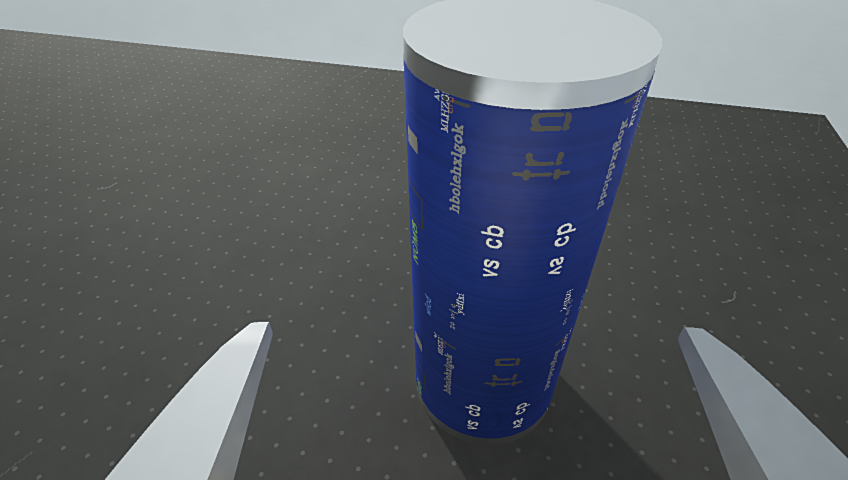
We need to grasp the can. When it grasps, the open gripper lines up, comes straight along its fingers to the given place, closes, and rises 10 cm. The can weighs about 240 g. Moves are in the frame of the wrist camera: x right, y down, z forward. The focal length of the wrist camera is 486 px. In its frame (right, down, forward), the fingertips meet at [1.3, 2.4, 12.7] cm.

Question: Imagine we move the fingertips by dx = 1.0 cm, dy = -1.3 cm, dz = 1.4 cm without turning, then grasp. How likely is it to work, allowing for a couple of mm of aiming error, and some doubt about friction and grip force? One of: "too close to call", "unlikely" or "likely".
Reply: likely

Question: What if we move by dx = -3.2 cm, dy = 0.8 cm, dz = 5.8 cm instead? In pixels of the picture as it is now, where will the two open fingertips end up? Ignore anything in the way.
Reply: [235, 321] and [514, 325]

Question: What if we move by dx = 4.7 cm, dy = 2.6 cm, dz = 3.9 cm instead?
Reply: [443, 382] and [759, 387]

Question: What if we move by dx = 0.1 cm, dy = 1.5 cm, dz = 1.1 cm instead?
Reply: [285, 370] and [662, 376]

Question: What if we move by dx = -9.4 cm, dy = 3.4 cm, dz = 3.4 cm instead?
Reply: [21, 410] and [339, 416]
